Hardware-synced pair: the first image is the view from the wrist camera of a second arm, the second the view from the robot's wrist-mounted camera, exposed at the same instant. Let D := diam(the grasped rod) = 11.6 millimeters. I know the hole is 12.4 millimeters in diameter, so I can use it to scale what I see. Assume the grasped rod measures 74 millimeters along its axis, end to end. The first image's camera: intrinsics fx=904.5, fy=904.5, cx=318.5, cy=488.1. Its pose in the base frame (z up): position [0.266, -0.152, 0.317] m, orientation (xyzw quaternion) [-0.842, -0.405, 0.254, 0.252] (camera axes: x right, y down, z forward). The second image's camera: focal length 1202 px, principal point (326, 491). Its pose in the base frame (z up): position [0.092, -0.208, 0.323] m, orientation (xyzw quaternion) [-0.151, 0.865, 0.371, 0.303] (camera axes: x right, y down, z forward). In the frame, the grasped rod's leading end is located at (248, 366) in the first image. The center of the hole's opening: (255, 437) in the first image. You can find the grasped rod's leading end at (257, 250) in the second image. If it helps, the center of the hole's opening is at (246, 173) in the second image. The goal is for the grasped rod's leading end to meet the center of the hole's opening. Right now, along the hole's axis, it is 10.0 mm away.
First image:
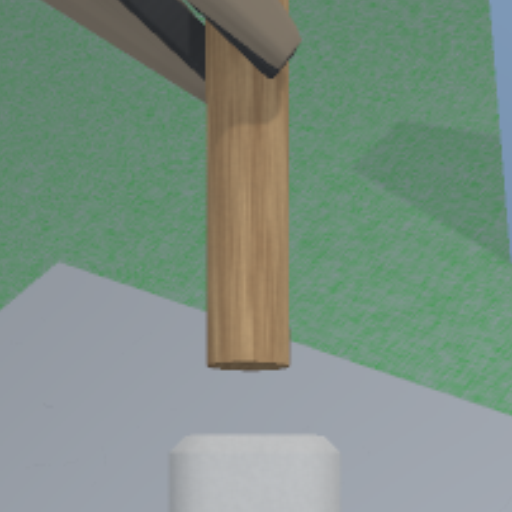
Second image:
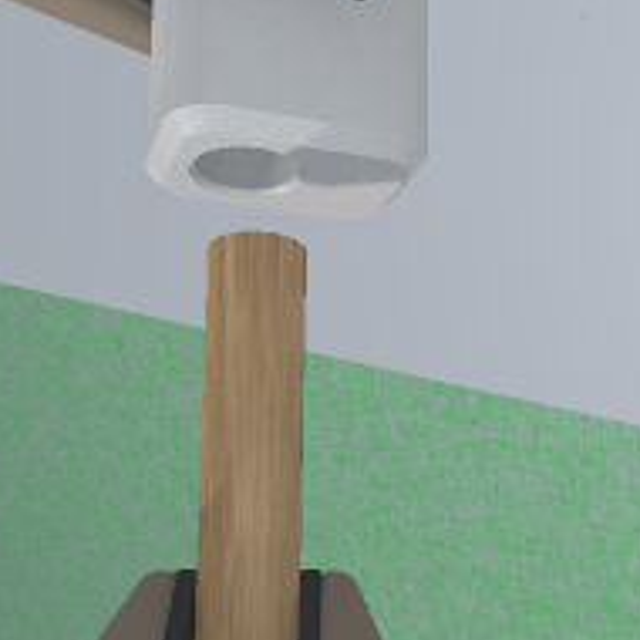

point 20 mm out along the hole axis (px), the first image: (255, 292)
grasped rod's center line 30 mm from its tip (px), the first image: (247, 150)
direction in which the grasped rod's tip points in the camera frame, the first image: [0.00, 1.00, 0.02]
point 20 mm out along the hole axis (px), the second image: (241, 333)
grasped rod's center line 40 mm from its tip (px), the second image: (248, 589)
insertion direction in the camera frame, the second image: [0.02, -0.98, 0.18]
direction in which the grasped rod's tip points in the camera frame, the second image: [0.02, -0.98, 0.18]
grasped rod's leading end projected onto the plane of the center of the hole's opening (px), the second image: (259, 171)
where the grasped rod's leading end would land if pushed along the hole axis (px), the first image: (248, 437)

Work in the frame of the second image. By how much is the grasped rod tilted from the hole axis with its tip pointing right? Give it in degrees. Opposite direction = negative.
0

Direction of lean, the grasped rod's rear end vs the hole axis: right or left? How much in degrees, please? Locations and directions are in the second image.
0°

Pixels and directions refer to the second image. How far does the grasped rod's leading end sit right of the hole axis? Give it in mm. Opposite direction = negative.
+1.6

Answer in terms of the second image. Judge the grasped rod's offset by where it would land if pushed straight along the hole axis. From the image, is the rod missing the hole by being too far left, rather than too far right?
No

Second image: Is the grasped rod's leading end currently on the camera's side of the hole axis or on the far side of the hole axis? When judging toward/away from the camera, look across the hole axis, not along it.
camera's side

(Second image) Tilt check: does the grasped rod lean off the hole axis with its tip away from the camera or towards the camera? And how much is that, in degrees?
0°

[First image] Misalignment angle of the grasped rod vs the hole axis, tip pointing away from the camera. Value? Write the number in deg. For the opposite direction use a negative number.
0
